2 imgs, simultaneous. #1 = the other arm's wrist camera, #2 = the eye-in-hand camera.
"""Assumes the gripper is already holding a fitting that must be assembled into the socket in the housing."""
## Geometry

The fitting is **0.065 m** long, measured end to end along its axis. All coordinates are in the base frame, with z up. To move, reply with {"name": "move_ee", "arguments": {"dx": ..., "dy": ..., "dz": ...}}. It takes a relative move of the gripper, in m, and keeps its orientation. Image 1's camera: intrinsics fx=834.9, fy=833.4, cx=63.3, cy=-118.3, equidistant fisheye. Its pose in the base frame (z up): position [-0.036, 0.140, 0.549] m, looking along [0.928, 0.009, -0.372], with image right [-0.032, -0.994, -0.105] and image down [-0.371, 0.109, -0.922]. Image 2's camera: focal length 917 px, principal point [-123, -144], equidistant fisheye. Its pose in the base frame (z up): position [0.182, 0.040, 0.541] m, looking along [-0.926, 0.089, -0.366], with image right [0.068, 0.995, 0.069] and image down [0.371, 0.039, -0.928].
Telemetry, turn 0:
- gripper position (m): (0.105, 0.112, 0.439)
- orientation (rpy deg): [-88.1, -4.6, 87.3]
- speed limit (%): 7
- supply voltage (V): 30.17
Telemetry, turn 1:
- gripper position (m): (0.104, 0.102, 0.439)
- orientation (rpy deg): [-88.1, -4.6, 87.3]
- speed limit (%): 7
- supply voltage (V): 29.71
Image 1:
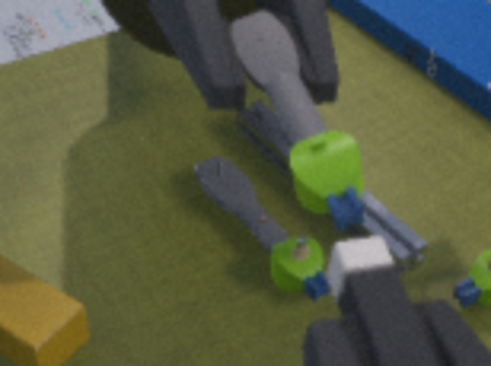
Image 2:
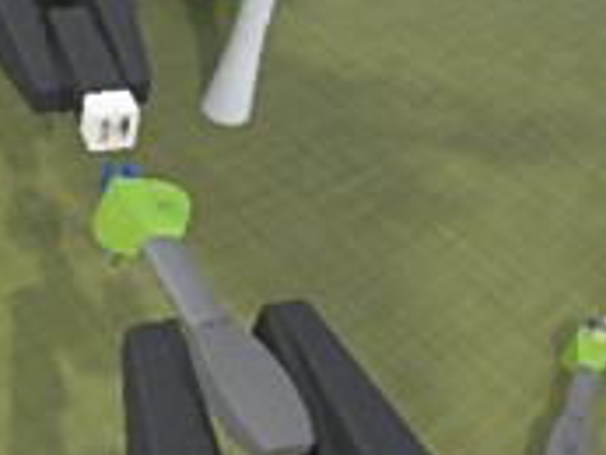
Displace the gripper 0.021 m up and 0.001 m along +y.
{"name": "move_ee", "arguments": {"dx": 0.000, "dy": 0.001, "dz": 0.021}}
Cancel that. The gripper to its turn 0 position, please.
{"name": "move_ee", "arguments": {"dx": 0.001, "dy": 0.010, "dz": 0.000}}
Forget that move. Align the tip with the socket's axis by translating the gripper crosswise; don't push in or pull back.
{"name": "move_ee", "arguments": {"dx": 0.000, "dy": 0.003, "dz": 0.001}}
